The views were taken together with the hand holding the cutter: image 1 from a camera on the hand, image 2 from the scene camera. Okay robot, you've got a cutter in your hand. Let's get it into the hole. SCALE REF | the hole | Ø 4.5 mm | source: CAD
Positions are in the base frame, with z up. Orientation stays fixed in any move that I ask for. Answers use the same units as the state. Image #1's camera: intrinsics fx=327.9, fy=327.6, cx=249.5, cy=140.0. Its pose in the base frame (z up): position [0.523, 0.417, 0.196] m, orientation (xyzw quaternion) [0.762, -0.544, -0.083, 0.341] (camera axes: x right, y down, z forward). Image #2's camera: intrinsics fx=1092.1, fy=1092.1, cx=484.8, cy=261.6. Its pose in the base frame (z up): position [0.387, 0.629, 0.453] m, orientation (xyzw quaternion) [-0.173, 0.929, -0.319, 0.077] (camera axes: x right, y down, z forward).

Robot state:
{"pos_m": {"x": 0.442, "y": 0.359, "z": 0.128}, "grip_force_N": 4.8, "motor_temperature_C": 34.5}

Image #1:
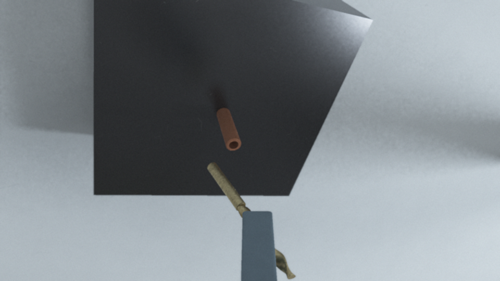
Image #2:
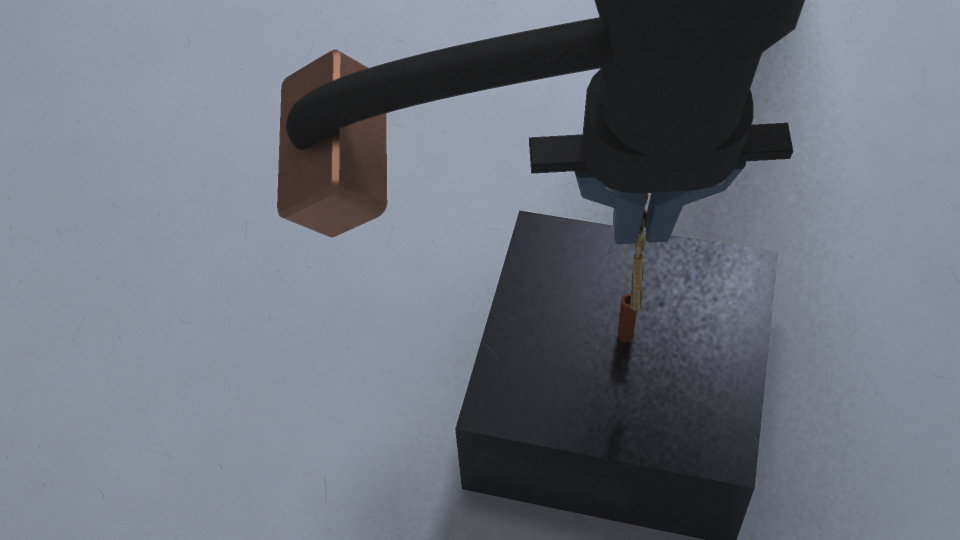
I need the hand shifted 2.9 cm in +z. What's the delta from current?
{"x": 0.000, "y": 0.000, "z": 0.029}
